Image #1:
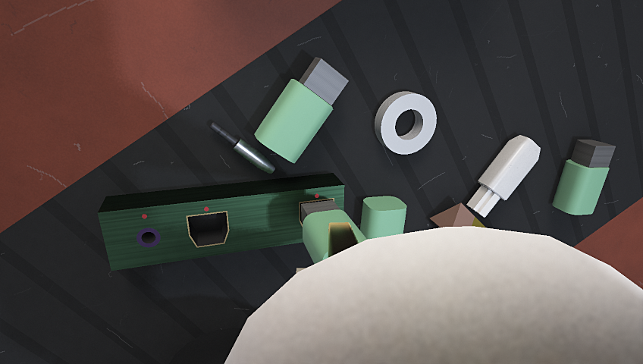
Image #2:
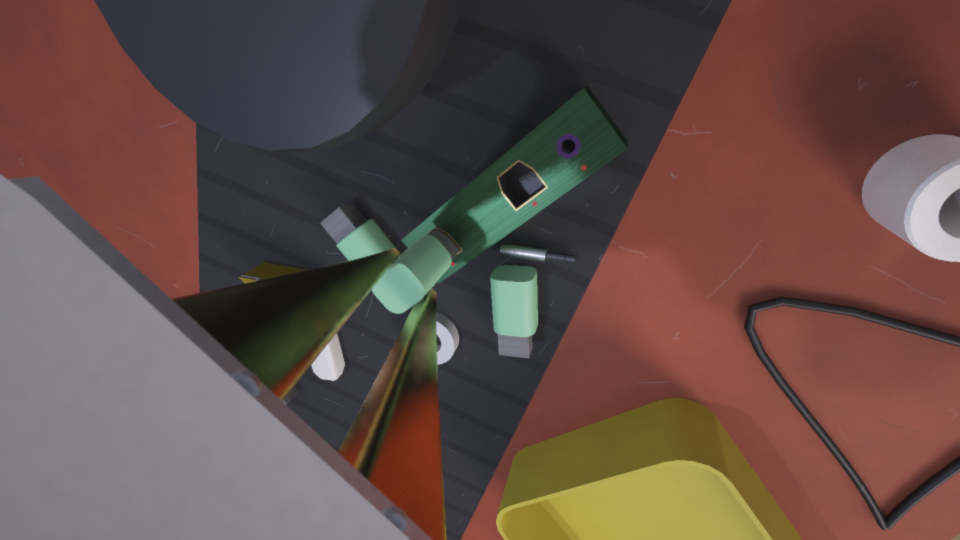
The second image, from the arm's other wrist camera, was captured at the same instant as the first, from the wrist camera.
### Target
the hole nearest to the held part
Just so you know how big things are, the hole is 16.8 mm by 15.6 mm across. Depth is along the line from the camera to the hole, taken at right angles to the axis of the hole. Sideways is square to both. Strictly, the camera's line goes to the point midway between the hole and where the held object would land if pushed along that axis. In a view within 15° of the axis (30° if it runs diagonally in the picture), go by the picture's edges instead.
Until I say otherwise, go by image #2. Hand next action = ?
It's lined up and straight, so guide it straight in.
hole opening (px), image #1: (316, 215)
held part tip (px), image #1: (317, 215)
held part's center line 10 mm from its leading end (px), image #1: (322, 224)
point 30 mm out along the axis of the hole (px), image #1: (336, 246)
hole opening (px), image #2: (438, 246)
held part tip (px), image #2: (438, 247)
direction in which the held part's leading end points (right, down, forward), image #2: [0.28, -0.41, 0.87]
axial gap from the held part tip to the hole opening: 0.2 mm
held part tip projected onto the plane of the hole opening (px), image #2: (438, 246)
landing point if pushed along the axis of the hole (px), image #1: (316, 215)
